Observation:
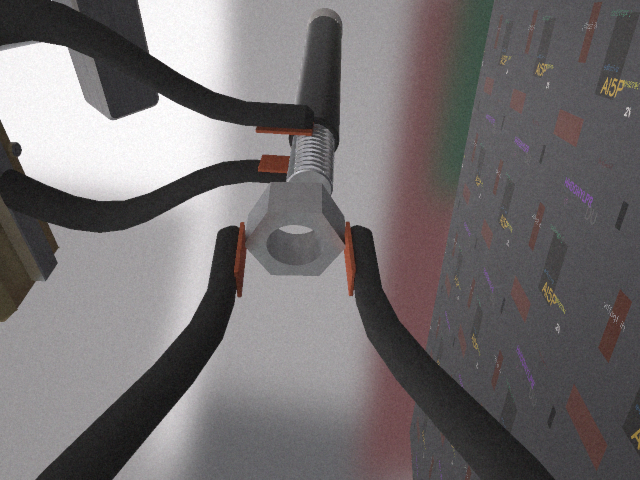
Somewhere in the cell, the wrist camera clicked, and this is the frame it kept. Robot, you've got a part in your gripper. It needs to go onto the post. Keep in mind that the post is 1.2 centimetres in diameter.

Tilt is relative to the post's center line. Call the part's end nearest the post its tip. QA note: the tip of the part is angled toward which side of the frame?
Left

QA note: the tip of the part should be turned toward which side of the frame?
Right

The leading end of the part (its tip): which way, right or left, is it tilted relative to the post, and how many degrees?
Left, 3°

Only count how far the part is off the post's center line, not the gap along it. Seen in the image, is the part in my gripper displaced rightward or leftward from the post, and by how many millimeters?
Leftward, 2.3 mm

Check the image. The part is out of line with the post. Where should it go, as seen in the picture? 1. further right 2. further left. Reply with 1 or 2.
1
